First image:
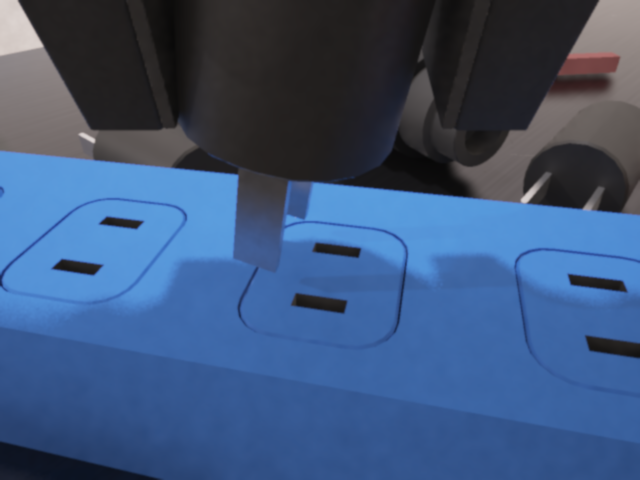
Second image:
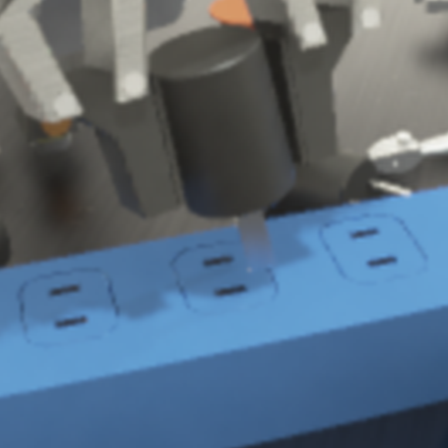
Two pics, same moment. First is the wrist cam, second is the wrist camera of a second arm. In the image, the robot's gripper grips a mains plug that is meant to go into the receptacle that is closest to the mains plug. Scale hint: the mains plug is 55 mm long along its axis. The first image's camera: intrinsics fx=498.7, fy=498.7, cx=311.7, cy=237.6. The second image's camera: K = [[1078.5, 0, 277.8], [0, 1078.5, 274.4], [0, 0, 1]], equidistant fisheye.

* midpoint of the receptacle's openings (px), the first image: (328, 274)
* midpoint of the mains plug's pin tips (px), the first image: (272, 237)
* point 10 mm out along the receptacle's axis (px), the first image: (328, 218)
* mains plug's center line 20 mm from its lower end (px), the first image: (288, 115)
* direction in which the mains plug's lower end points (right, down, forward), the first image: [-0.15, 0.74, 0.65]
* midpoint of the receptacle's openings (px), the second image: (224, 275)
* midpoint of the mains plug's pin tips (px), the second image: (259, 254)
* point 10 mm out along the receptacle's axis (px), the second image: (221, 241)
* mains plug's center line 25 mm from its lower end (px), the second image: (233, 166)
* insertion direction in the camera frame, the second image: [0.02, 0.80, 0.60]
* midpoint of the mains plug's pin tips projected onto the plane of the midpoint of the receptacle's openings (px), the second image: (259, 271)
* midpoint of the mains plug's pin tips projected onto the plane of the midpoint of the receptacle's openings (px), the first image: (274, 263)
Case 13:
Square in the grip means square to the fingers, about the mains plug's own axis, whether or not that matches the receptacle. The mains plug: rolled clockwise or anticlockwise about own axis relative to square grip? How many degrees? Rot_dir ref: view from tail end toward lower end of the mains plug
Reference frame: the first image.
18° clockwise
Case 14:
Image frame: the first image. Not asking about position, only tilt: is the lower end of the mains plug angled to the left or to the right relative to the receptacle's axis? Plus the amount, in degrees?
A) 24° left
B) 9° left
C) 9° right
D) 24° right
B
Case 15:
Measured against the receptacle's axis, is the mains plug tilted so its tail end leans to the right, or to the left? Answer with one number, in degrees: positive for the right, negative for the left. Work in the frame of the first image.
9
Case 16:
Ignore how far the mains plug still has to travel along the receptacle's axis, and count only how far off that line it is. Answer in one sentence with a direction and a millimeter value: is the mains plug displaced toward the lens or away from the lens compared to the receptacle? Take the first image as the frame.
It is displaced 3.2 mm away from the lens.
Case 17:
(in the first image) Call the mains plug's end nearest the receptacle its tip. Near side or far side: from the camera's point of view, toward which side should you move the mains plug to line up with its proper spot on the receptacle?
Near side
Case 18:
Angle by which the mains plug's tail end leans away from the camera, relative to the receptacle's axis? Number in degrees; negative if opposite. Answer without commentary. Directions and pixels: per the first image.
-7
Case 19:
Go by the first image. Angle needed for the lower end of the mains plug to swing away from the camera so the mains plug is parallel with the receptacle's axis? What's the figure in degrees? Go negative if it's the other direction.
-7
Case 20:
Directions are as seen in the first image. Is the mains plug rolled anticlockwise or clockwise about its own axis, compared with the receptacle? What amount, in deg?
4° clockwise
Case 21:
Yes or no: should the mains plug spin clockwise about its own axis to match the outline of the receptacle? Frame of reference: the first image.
no
